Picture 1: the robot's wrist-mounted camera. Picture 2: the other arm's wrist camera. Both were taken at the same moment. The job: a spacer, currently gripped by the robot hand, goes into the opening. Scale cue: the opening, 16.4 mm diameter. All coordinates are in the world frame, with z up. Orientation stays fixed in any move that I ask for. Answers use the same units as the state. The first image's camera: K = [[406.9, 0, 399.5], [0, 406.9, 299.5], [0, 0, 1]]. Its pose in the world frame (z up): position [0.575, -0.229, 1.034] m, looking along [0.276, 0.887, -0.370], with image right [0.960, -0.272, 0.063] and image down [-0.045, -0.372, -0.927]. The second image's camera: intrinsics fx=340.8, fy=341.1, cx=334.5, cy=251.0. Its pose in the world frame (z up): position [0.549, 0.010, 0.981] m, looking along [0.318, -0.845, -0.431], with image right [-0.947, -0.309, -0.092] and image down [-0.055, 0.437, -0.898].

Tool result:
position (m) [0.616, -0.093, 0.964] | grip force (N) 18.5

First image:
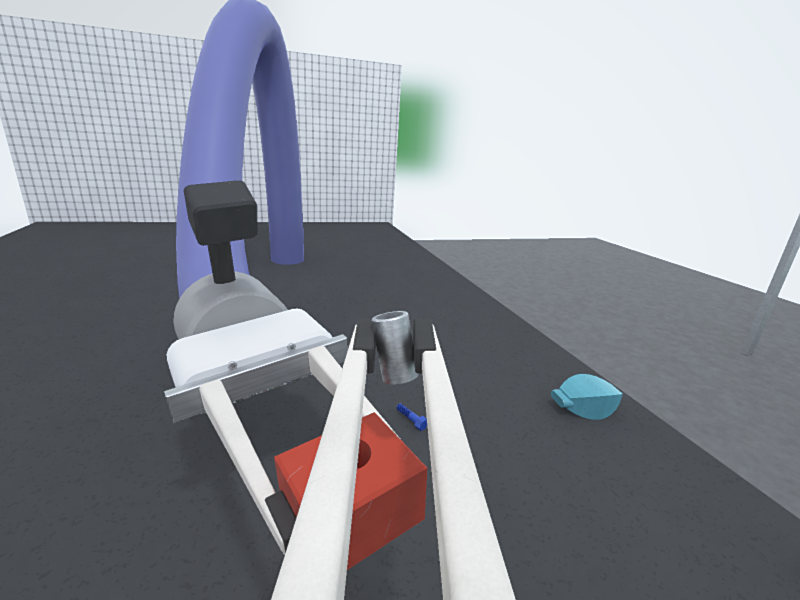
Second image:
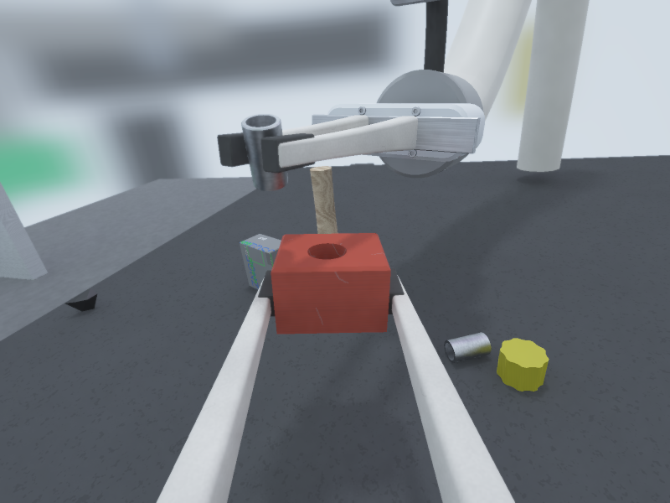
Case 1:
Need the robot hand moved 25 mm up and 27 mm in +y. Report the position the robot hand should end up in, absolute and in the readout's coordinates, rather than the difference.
[0.616, -0.066, 0.989]

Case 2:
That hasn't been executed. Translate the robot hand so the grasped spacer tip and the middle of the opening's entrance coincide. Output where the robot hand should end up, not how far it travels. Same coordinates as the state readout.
[0.597, -0.096, 0.934]
